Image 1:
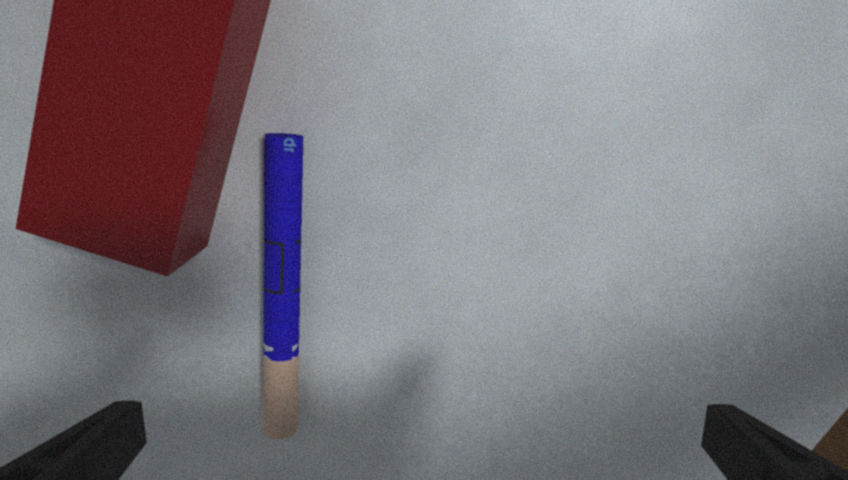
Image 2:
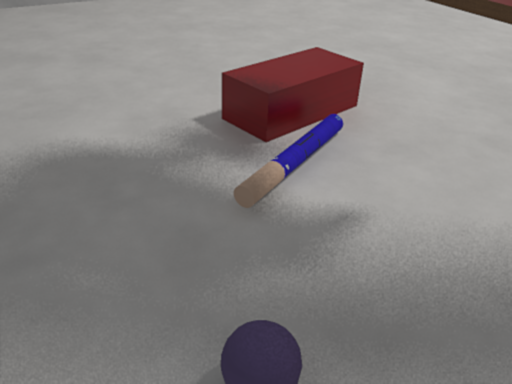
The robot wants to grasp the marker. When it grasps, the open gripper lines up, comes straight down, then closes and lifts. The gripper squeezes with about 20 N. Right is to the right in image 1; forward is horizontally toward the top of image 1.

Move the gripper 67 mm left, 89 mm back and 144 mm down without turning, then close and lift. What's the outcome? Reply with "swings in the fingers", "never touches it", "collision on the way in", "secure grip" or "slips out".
secure grip

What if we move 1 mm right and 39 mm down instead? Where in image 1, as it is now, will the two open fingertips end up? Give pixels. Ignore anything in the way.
[218, 336] and [637, 339]

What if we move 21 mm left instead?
[37, 422] and [597, 425]

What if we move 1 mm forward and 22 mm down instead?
[187, 366] and [659, 369]

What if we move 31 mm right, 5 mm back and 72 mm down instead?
[349, 306] and [692, 309]
